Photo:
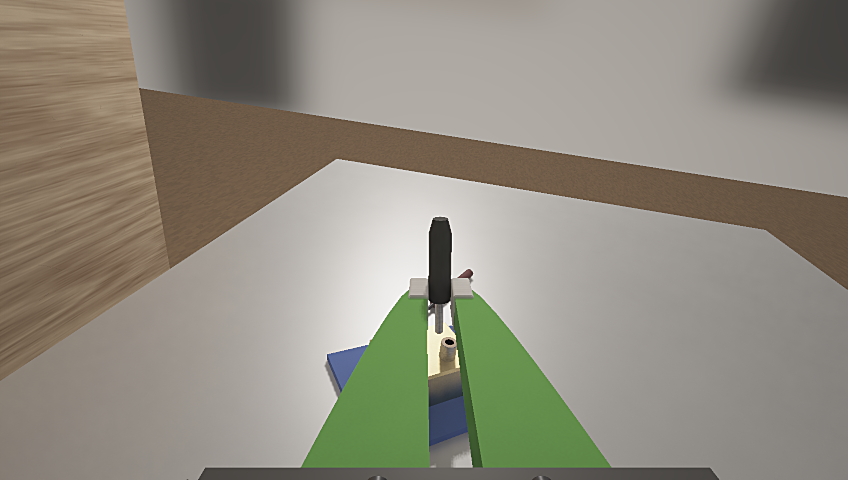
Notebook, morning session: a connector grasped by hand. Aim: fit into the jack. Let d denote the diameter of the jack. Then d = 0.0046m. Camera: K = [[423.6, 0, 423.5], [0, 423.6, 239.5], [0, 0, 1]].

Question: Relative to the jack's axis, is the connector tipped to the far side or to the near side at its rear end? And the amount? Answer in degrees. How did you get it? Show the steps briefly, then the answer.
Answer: If it were straight, the connector would be seen about 52° from end-on
It's seen about 60° from end-on
Its rear end leans 60 - 52 = 8° to the far side, so its tip points to the near side
=> 8° to the far side

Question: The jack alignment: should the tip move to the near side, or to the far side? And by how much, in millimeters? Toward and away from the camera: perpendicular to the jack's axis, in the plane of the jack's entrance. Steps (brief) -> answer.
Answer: Tip at (439, 332), jack at (449, 342)
Gap along the axis ≈ 6.9 mm
Pushed straight in, it lands at (437, 343)
Its miss has a component of 3.9 px to the near side
Scale that way ≈ 1.3 px/mm
Offset = 3.9 / 1.3 = 3.0 mm
=> 3.0 mm to the far side

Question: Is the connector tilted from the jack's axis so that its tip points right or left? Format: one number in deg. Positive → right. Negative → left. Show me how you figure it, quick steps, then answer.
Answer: Tip at (439, 332)
50 mm back along its center line: (440, 234)
If it were straight, that would be at (453, 241)
The difference has a component of 14.8 px left
At about 2.26 px/mm, that's 14.8 / 2.26 = 6.5 mm
Its rear end leans asin(6.5 / 50) = 7° that way, so its tip points right
=> +7
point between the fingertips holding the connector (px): (439, 294)
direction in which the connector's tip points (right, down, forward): [0.00, 0.95, 0.31]
